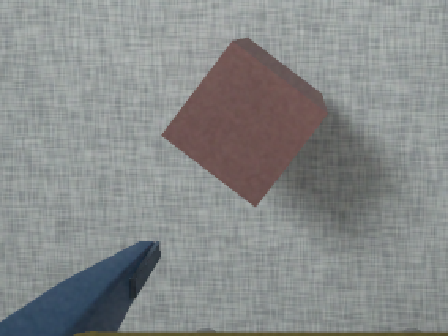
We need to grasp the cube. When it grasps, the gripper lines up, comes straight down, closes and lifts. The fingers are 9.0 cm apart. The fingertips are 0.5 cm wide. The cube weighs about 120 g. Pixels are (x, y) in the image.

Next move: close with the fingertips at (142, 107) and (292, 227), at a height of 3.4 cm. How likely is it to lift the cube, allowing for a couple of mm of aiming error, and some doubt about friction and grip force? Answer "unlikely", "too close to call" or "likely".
unlikely
